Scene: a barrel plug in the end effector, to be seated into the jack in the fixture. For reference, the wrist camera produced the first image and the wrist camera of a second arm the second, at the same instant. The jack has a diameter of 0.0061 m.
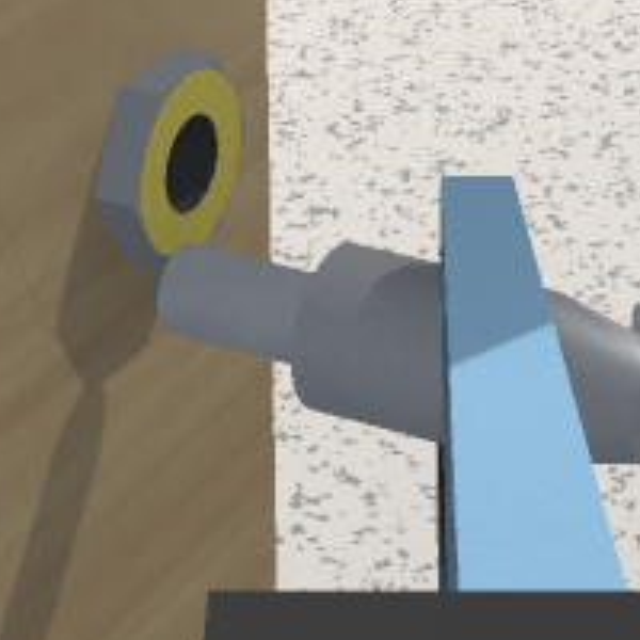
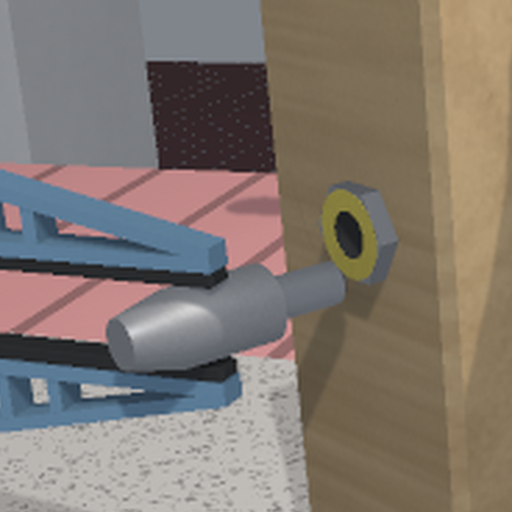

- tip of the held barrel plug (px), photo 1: (169, 285)
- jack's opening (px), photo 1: (191, 163)
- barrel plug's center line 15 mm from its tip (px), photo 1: (394, 341)
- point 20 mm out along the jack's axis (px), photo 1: (497, 233)
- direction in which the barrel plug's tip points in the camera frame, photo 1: [-0.89, -0.20, 0.42]
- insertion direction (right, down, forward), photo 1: [-0.89, -0.20, 0.42]
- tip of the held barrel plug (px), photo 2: (337, 281)
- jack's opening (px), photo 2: (349, 235)
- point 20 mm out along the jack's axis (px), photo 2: (210, 273)
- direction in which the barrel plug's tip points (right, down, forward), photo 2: [0.76, -0.29, 0.58]
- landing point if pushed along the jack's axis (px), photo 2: (338, 280)
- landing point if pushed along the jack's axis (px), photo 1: (167, 284)
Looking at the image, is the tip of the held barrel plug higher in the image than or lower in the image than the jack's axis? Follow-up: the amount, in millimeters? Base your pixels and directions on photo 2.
5.1 mm lower
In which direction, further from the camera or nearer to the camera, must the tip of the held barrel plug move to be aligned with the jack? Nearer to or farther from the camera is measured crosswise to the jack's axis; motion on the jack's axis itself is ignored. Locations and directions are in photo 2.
nearer
